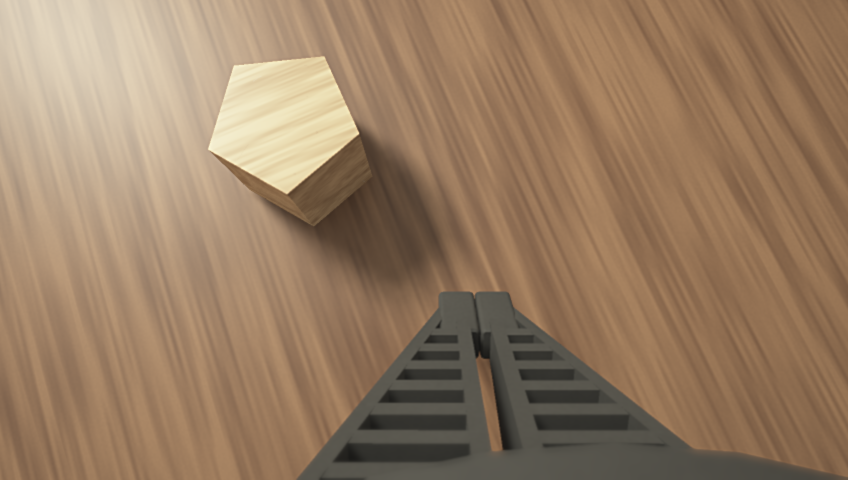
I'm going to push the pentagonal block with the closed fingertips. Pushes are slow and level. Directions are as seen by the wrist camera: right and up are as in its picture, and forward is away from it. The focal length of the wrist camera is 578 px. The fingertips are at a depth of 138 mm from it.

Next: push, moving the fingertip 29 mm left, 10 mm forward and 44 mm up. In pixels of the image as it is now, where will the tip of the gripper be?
(359, 128)

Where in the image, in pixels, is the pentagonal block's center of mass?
(297, 143)

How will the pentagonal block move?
It slides, and turns counterclockwise by about 30° (seen from above).
